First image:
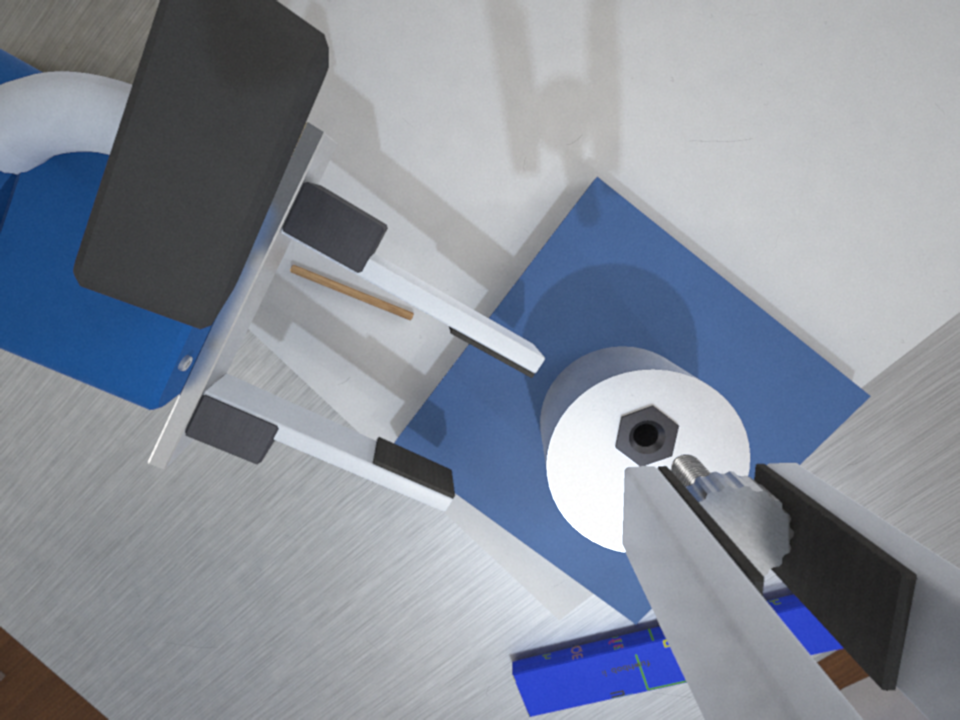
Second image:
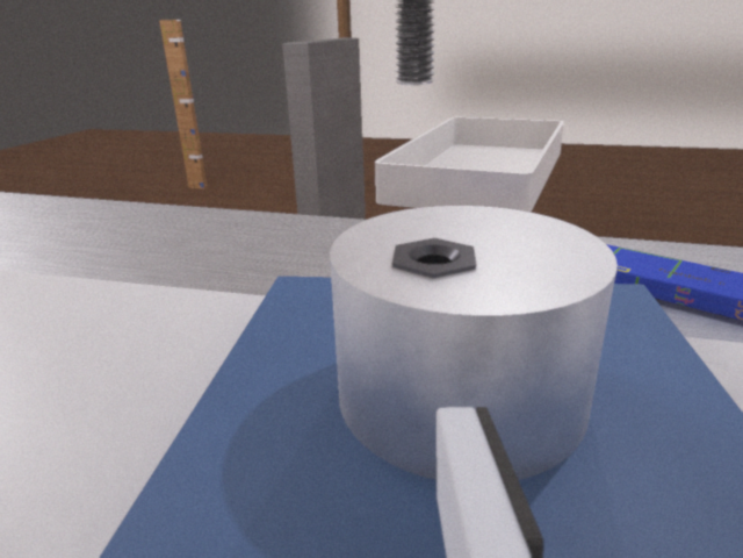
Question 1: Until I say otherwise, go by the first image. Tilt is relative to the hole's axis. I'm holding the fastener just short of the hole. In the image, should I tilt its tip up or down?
Up
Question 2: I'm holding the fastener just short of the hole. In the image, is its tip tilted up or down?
Down
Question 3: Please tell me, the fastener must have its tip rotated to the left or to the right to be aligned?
To the left.
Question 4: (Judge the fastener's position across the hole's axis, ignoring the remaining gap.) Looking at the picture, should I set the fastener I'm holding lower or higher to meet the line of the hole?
lower
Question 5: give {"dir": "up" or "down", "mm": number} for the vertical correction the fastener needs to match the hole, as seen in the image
{"dir": "down", "mm": 7.4}
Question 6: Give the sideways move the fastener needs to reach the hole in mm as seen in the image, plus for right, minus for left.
+2.0 mm
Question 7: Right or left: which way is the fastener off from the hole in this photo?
It's off to the left.
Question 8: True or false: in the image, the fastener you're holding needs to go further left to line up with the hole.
False
